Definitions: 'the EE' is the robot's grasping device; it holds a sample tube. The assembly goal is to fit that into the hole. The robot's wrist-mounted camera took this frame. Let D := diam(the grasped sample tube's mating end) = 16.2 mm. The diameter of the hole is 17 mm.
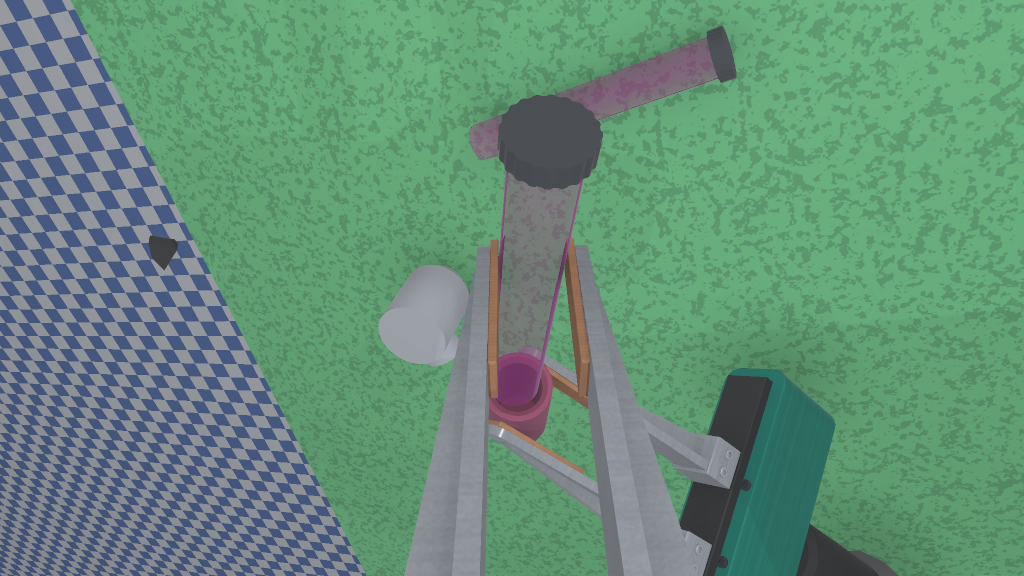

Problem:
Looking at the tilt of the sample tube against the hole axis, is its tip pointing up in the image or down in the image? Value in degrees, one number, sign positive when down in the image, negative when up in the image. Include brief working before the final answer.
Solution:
Tip at (513, 384)
50 mm back along its center line: (525, 303)
If it were straight, that would be at (512, 337)
The difference has a component of 35.5 px up in the image
At about 3.57 px/mm, that's 35.5 / 3.57 = 9.9 mm
Its rear end leans asin(9.9 / 50) = 11° that way, so its tip points down in the image
Answer: 11
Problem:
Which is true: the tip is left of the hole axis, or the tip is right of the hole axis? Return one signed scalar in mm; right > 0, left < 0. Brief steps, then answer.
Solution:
Tip at (513, 384), hole at (517, 385)
Gap along the axis ≈ 7.7 mm
Pushed straight in, it lands at (513, 390)
Its miss has a component of 3.9 px left
Scale that way ≈ 2.96 px/mm
Offset = 3.9 / 2.96 = 1.3 mm
Answer: -1.3
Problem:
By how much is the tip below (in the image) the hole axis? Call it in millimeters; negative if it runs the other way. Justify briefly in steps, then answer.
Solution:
Tip at (513, 384), hole at (517, 385)
Gap along the axis ≈ 7.7 mm
Pushed straight in, it lands at (513, 390)
Its miss has a component of 4.4 px down in the image
Scale that way ≈ 2.9 px/mm
Offset = 4.4 / 2.9 = 1.5 mm
Answer: 1.5
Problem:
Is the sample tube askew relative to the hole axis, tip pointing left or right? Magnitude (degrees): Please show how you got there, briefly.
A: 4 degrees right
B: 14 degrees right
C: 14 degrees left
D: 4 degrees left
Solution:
Tip at (513, 384)
50 mm back along its center line: (525, 303)
If it were straight, that would be at (512, 337)
The difference has a component of 13.1 px right
At about 3.78 px/mm, that's 13.1 / 3.78 = 3.5 mm
Its rear end leans asin(3.5 / 50) = 4° that way, so its tip points left
Answer: D
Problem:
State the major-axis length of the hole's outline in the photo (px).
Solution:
50 px
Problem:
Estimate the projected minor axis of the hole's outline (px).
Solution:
49 px
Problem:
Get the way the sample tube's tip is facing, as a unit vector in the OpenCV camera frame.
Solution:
[-0.05, 0.54, 0.84]
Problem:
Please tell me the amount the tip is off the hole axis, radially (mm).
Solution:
2.0 mm
